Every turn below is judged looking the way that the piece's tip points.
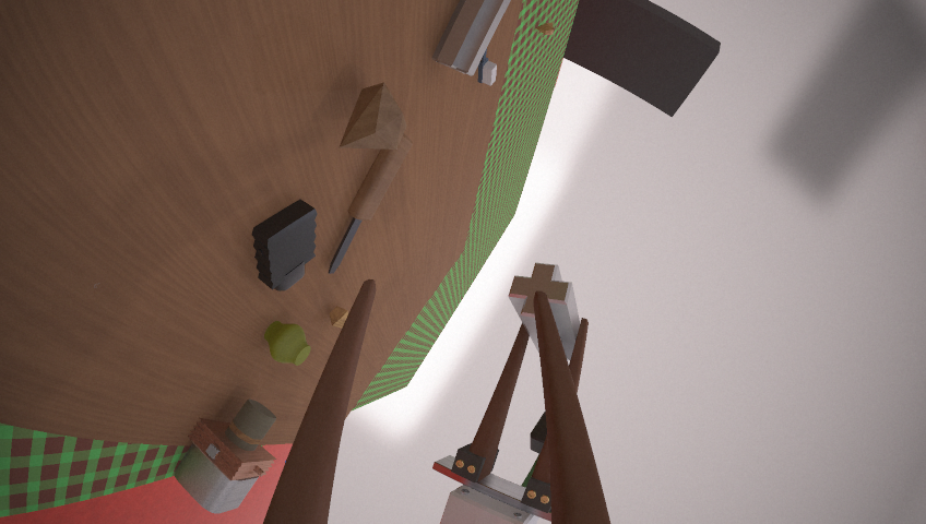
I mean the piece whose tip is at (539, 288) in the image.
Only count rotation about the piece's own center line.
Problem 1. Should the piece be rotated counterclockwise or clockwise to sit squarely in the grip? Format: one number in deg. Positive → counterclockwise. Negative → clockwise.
5
